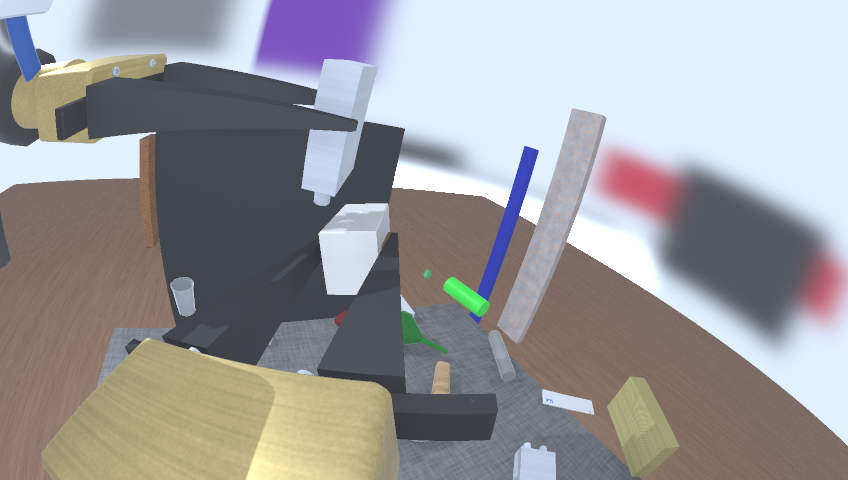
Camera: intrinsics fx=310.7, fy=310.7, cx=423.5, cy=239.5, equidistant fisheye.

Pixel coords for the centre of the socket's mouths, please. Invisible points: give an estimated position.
(349, 217)
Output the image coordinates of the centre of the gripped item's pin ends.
(326, 195)
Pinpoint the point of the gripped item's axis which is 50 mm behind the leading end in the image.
(344, 103)
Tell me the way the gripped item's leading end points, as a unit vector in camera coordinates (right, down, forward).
[-0.29, 0.81, 0.51]
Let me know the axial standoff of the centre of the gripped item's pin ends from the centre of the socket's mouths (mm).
14.0 mm
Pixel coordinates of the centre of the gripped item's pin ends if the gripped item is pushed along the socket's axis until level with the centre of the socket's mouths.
(329, 220)
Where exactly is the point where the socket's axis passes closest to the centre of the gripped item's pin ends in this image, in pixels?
(347, 192)
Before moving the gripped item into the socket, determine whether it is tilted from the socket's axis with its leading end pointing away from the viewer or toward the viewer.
away
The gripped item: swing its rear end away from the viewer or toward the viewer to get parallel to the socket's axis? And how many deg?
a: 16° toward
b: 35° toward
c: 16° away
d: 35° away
c
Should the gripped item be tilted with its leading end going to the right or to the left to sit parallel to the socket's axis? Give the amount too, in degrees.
right, 13°
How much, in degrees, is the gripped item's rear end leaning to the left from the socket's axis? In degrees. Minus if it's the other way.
-13
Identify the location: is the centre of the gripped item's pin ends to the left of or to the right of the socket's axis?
left
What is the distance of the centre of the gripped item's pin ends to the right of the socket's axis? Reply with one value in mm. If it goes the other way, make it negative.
-11.5
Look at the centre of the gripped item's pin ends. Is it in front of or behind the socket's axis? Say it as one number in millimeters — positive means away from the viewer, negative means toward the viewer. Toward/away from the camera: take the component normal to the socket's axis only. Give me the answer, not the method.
-1.4
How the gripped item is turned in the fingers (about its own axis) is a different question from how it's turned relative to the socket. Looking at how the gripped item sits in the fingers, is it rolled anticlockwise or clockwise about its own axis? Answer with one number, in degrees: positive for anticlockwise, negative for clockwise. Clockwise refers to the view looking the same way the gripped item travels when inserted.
-12
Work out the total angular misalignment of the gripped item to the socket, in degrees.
21°
